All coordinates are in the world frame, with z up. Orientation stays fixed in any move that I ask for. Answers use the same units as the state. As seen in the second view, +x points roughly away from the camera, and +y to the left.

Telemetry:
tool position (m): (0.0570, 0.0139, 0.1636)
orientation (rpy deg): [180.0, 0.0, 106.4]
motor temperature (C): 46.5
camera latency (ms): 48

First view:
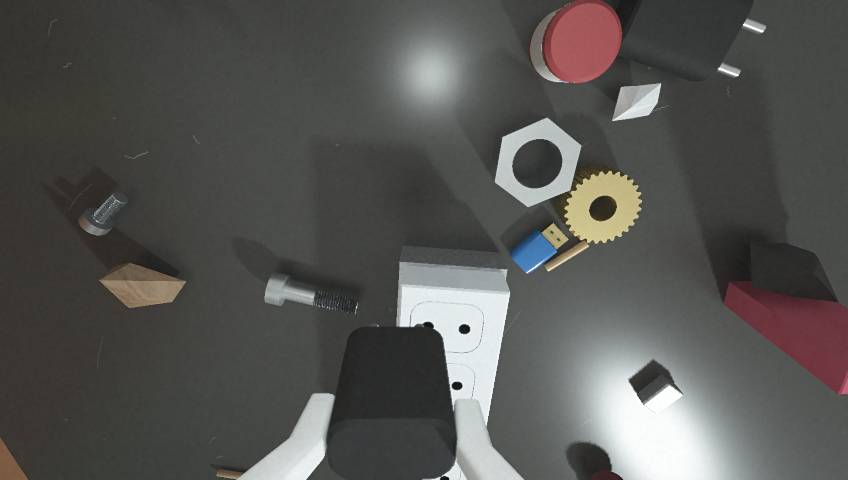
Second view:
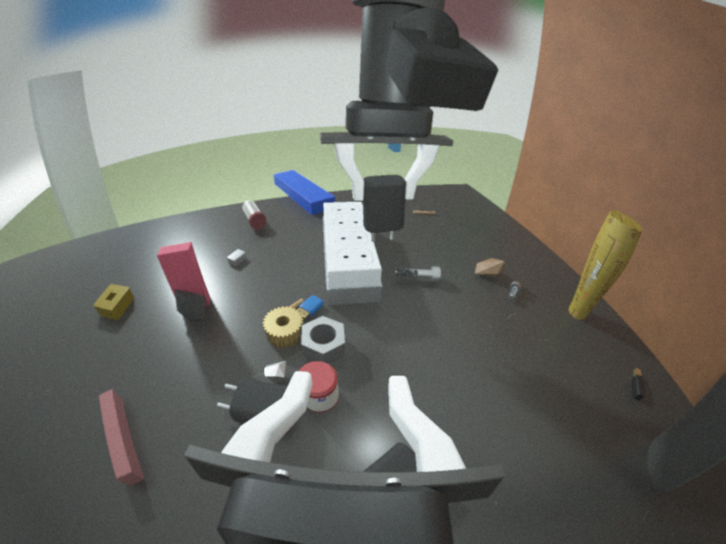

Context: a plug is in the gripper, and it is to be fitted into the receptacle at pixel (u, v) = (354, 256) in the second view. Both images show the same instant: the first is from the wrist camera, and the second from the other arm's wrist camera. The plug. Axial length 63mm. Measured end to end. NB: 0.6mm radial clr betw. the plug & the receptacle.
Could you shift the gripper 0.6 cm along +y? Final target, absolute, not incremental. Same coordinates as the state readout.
(0.0570, 0.0199, 0.1636)
